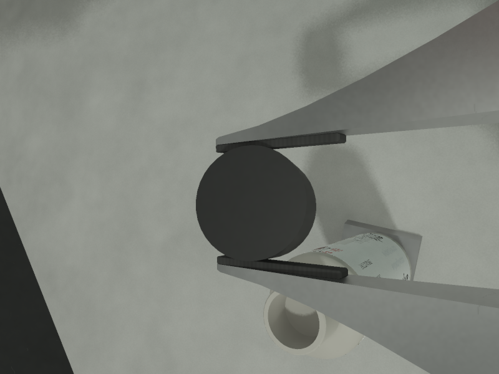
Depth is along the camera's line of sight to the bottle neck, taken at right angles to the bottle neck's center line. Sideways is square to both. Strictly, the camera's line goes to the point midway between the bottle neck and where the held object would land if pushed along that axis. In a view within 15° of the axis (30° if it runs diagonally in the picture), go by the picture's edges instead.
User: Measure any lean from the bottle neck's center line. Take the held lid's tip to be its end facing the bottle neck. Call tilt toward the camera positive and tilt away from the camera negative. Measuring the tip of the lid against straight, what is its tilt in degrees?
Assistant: -15°

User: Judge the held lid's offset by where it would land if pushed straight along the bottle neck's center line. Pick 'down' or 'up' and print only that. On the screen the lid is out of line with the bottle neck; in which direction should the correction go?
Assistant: down

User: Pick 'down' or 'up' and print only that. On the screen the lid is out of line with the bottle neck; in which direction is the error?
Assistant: up

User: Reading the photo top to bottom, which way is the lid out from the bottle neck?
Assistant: Toward the top

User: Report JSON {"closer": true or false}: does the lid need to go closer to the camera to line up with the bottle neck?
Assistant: {"closer": false}

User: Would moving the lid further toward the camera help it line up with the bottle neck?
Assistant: No

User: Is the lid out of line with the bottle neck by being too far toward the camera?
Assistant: Yes
